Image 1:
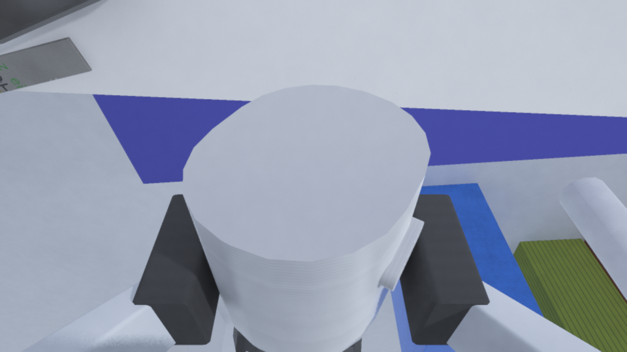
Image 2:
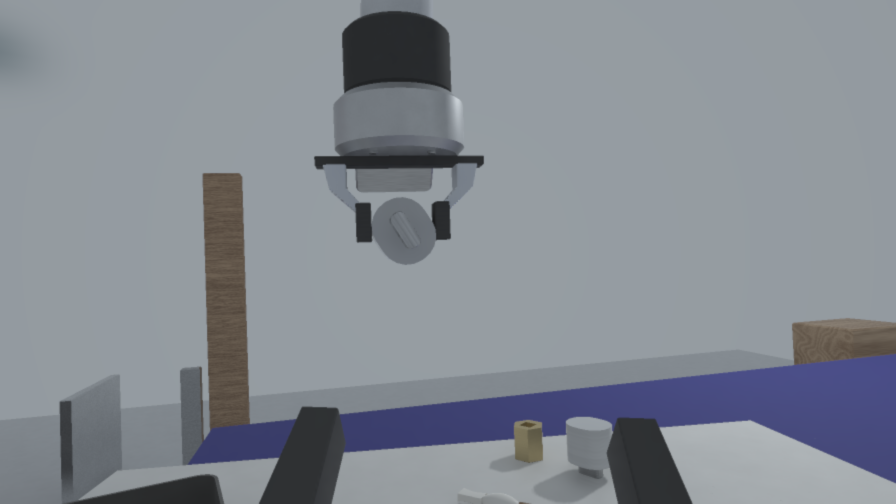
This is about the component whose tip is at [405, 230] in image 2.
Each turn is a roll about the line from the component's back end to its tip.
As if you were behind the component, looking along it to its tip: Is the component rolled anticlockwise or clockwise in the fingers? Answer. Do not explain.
clockwise

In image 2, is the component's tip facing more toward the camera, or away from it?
toward

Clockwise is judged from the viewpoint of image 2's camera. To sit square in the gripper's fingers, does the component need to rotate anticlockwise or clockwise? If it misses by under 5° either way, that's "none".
clockwise
